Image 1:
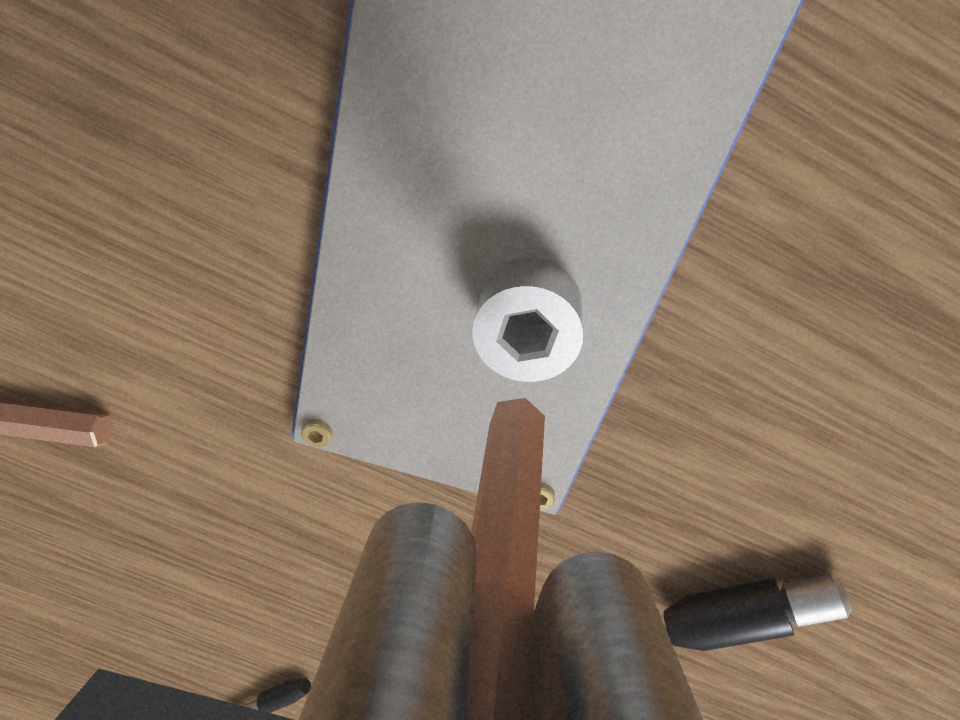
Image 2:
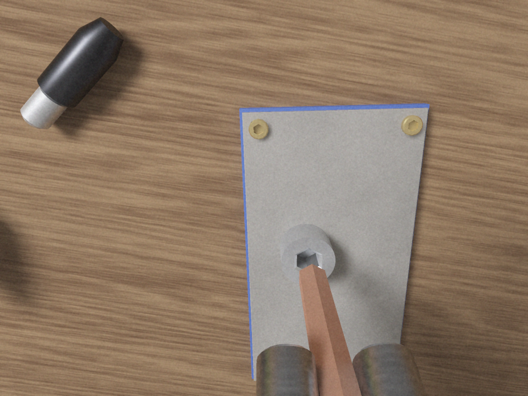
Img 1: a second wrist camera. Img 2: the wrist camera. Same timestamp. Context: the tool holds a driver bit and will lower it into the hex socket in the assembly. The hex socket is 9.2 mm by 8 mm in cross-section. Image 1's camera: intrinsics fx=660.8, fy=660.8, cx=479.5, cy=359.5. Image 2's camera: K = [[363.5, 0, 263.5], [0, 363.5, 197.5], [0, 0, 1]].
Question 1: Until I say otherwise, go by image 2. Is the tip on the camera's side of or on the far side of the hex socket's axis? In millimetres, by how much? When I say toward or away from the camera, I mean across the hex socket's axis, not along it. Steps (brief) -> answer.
Image 2: tip at (311, 275), hex socket at (308, 261)
Image 1: tip at (517, 417), hex socket at (527, 336)
Let g be the gap along the axis, d the offset away from image 2's camera, and s the offset to the right in image 2
s ≈ 0.1 mm
In image 2 it looks 4.4 mm out along the axis: 0.5 g + 0.87 d = 4.4
In image 1 it looks 12.9 mm out along the axis: 0.51 g - 0.86 d = 12.9
Solving: g = 17.2 mm, d = -4.8 mm
Final answer: camera's side, 4.8 mm

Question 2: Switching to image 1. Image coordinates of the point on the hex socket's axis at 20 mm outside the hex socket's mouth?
(519, 403)

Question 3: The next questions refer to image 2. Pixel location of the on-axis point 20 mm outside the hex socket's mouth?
(315, 294)

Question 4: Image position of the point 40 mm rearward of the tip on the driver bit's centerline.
(334, 380)

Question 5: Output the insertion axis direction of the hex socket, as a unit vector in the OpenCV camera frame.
[0.01, -0.33, 0.94]

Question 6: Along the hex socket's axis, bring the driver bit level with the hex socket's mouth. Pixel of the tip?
(305, 249)

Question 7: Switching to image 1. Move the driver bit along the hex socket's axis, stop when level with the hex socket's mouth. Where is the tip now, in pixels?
(523, 359)
